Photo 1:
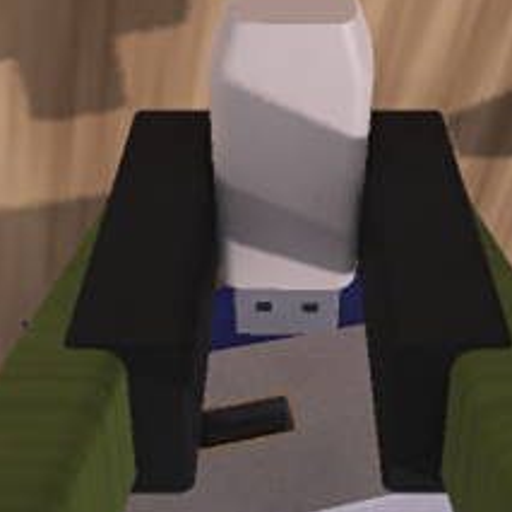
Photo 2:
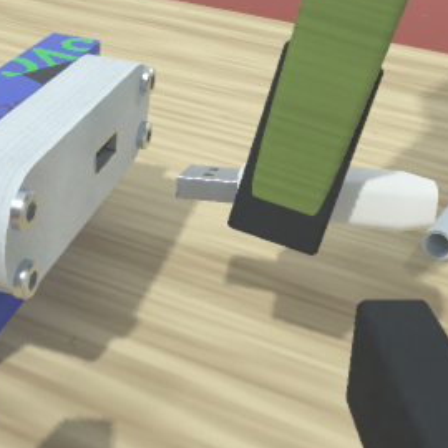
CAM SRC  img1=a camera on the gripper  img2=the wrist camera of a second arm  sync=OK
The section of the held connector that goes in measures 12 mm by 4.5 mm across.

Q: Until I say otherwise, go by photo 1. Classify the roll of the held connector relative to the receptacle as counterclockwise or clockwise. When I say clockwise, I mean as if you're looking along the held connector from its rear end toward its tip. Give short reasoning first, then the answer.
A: Across its tip, its midline runs from [236, 318] to [335, 319]
Matched to the receptacle, that would run from [237, 328] to [334, 308]
So it's rolled about 14° clockwise
=> clockwise
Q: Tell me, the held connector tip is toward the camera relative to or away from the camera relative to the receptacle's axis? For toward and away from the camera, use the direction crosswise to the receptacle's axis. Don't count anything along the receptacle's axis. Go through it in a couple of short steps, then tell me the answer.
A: Photo 1: tip at [286, 318], receptacle at [243, 421]
Photo 2: tip at [183, 180], receptacle at [106, 152]
Let g be the gap along the axis, d the offset away from photo 1's camera, and s the offset to the right in photo 1
s ≈ 5.0 mm
In photo 1 it looks 11.2 mm out along the axis: 0.56 g + 0.83 d - 0.03 s = 11.2
In photo 2 it looks 16.3 mm out along the axis: 0.95 g + 0.07 d - 0.3 s = 16.3
Solving: g = 18.7 mm, d = 1.1 mm
=> away
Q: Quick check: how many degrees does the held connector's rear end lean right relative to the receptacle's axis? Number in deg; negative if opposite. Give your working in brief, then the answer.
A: Tip at [286, 318]
30 mm back along its center line: [289, 144]
If it were straight, that would be at [295, 122]
The difference has a component of 5.9 px left
At about 9.81 px/mm, that's 5.9 / 9.81 = 0.6 mm
Its rear end leans asin(0.6 / 30) = 1° that way, so its tip points right
=> -1
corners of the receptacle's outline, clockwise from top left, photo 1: [192, 413], [286, 394], [295, 430], [198, 450]
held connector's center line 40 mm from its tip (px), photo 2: [388, 199]
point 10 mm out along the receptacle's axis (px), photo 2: [150, 161]
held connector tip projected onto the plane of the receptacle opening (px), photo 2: [97, 162]
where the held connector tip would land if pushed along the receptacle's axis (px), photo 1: [282, 413]
